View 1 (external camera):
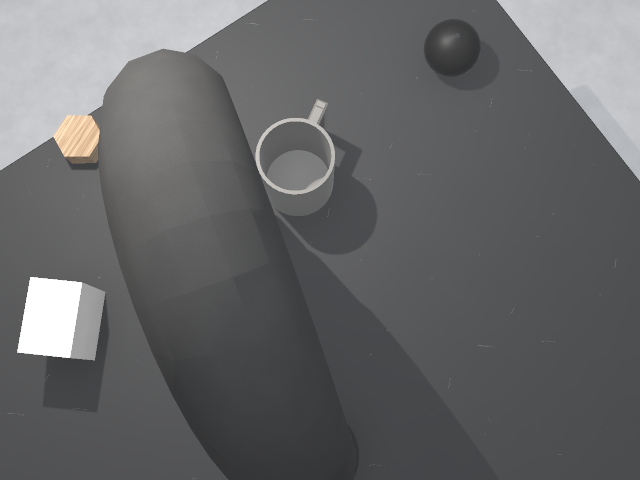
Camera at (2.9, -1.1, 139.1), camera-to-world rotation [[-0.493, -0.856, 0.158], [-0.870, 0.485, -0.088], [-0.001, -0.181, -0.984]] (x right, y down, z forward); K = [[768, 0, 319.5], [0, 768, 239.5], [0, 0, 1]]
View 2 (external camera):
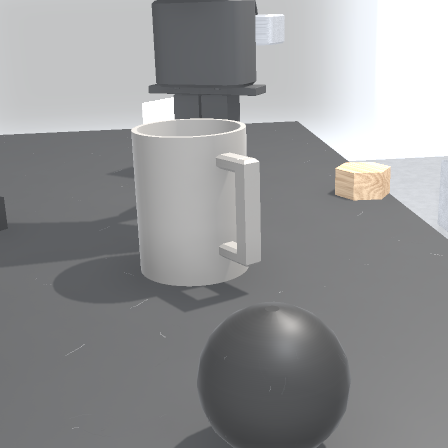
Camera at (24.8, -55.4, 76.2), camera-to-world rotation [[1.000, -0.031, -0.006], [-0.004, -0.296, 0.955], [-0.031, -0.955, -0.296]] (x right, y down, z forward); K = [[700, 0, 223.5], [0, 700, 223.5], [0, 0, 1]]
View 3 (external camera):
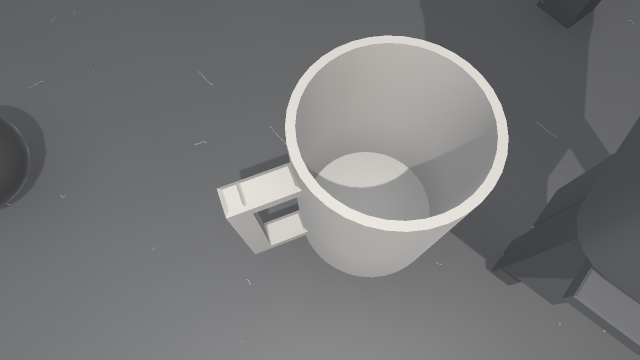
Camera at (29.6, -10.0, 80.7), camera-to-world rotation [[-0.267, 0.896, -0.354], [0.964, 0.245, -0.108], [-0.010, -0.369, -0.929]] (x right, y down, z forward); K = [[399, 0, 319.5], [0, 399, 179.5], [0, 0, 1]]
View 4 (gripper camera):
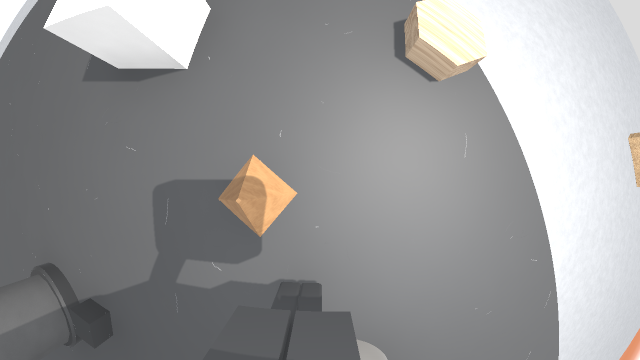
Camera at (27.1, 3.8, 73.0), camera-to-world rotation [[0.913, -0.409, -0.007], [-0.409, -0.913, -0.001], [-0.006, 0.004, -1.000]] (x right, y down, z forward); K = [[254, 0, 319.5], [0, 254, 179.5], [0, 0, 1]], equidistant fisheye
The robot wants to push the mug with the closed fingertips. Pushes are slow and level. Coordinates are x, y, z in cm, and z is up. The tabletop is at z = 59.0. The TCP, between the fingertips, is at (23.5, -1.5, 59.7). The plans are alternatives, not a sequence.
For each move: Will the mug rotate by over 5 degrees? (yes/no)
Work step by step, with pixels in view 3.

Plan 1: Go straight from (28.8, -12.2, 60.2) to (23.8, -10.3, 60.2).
Center of mass: (363, 186)
Path: (285, 308) to (346, 222)
Looking along the push, its line passes 0.1 cm left of the center of mass.
That leaves almost no lever to turn it.
Answer: no

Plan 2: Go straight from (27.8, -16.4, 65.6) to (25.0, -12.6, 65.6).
Center of mass: (363, 186)
Path: (176, 241) to (291, 198)
Looking along the push, its line passes 0.1 cm right of the center of mass.
That leaves almost no lever to turn it.
Answer: no
